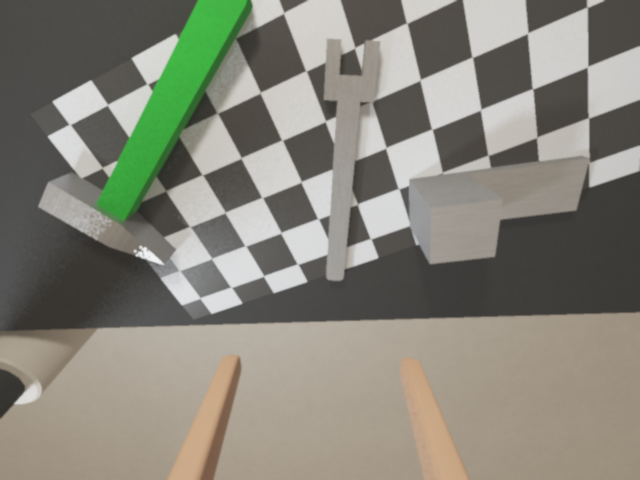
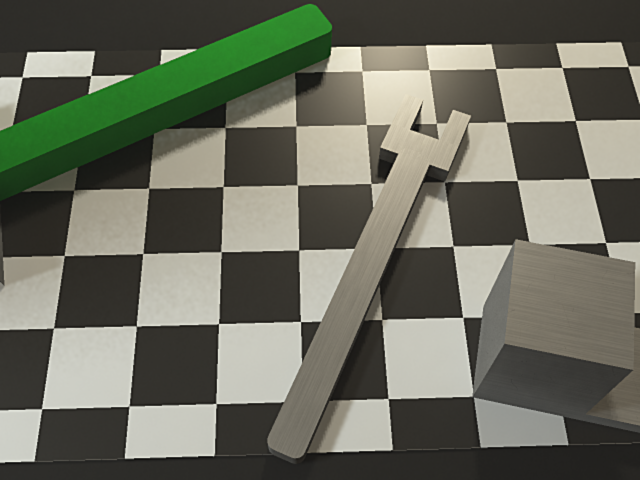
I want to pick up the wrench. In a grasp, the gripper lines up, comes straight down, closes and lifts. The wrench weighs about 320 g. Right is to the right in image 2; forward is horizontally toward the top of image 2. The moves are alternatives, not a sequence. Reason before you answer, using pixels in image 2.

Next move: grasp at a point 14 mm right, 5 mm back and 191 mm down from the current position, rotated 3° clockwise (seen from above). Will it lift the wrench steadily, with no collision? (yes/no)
Open fingertips: (310, 248) and (415, 291)
Their height above the table: 4 mm
Way in: clear.
The fingers overlap it by 6 mm from their tips.
Width at the pads: 16 mm
Once gripped, the pads press on it head-on.
Weight: about 320 g
Center of mass: (376, 246), 14 mm horizontally from the middle of where it's gripped
The pads can hold that.
Answer: yes

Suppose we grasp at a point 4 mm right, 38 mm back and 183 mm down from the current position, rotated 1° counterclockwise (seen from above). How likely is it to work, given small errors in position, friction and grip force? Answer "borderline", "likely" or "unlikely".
Open fingertips: (288, 304) and (403, 343)
Their height above the table: 13 mm
Way in: clear.
Between the pads: nothing. They close 3 mm short of it.
Answer: unlikely

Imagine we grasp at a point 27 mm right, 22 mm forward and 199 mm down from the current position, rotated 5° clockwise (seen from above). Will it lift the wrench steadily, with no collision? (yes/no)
Open fingertips: (335, 209) and (434, 251)
Their height above the table: -4 mm
Way in: a finger hits the table at (446, 247).
Answer: no
